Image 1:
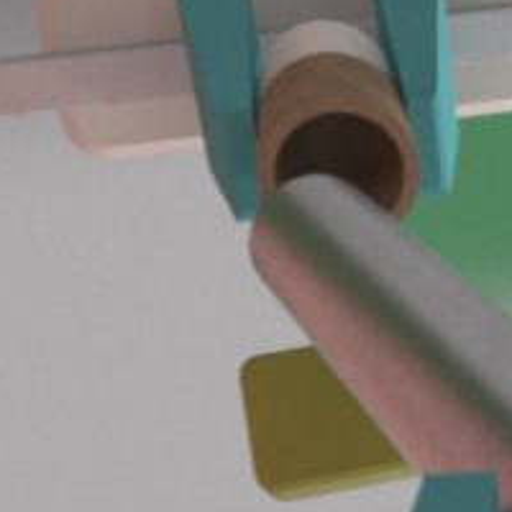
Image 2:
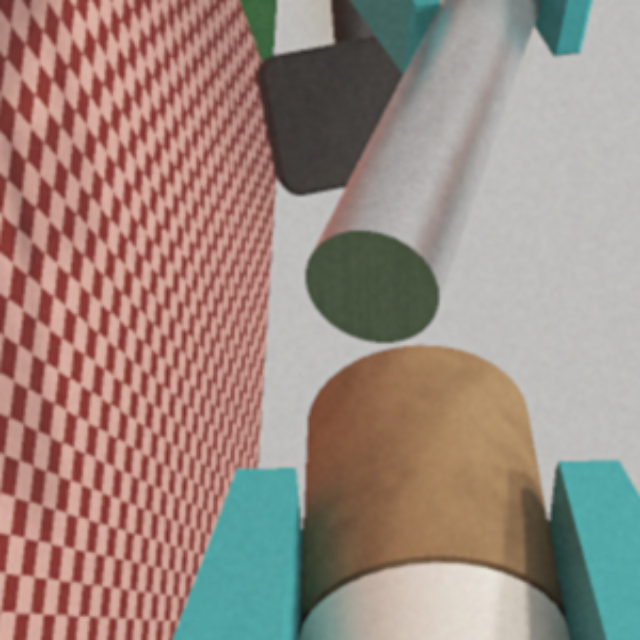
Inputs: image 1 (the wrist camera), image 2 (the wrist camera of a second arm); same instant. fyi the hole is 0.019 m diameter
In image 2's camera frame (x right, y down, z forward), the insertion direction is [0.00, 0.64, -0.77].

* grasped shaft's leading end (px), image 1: (314, 239)
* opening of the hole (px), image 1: (339, 174)
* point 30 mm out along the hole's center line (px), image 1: (352, 252)
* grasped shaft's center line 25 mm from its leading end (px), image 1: (379, 305)
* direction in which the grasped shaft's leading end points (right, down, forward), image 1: [-0.45, -0.36, 0.82]
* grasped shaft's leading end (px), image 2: (371, 288)
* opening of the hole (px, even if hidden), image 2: (417, 428)
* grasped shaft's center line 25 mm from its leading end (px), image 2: (415, 184)
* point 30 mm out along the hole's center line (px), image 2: (405, 259)
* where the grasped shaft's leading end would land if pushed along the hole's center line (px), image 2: (375, 430)
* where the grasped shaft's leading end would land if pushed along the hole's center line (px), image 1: (309, 178)
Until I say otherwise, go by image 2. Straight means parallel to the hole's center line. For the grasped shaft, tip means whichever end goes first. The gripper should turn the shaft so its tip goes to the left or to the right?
So the tip goes to the right.
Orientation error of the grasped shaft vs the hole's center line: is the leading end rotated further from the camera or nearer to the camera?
nearer
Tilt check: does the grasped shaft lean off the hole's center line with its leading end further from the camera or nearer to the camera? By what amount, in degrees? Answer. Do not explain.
2° nearer
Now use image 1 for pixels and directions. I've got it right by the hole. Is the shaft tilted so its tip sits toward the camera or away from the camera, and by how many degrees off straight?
Tip away from the camera, 2°
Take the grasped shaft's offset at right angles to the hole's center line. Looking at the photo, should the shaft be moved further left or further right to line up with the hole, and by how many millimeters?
Further right, 4.5 mm
